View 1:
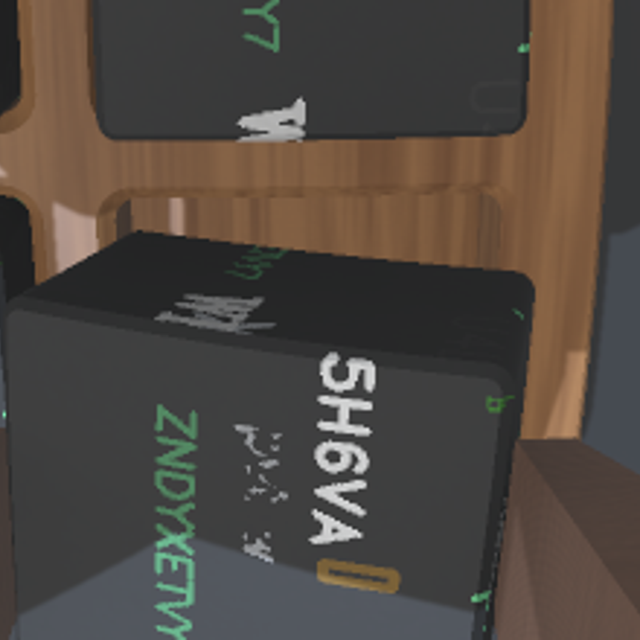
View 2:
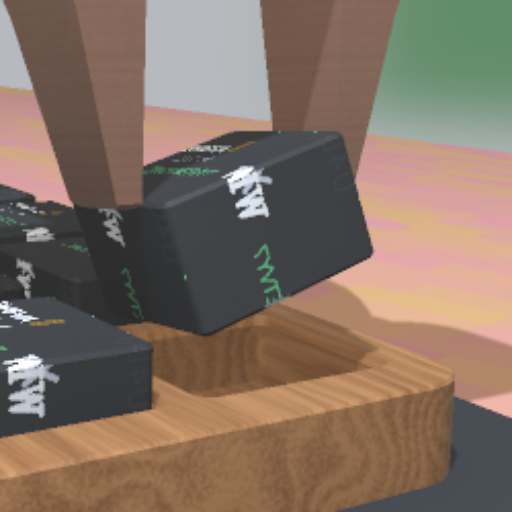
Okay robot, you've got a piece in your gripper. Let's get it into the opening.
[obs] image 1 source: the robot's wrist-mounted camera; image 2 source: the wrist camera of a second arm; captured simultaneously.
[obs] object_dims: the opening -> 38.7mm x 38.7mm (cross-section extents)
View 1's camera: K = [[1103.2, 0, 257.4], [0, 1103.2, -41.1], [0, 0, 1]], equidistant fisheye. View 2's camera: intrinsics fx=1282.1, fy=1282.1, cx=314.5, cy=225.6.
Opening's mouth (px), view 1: [309, 376]
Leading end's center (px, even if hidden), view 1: [312, 441]
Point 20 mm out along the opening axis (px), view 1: [316, 484]
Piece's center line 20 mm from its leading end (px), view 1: [245, 544]
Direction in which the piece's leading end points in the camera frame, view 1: [0.30, 0.00, 0.95]
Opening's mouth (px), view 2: [237, 351]
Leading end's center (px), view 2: [238, 285]
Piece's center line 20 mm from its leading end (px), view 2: [208, 182]
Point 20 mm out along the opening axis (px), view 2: [240, 245]
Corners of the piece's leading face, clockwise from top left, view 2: [110, 312], [264, 242], [373, 256], [207, 337]
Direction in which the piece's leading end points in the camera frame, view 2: [0.26, 0.93, 0.25]
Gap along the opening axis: 1.3 cm
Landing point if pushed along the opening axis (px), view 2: [236, 351]
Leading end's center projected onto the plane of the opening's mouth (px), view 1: [308, 377]
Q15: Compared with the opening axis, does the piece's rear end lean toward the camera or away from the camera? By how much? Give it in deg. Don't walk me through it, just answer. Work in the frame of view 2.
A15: Toward, 4 degrees
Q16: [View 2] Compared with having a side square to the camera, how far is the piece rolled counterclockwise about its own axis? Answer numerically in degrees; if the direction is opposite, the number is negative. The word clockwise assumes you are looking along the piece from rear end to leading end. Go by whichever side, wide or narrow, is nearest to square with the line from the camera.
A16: 28
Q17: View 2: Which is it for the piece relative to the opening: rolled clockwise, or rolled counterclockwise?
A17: Clockwise
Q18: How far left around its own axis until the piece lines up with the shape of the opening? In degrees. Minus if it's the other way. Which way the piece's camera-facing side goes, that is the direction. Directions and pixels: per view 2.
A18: -2
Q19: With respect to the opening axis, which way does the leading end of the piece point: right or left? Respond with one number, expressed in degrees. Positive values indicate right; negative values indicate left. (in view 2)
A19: 18
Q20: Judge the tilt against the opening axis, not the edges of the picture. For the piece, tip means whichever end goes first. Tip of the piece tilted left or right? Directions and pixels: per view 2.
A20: Right
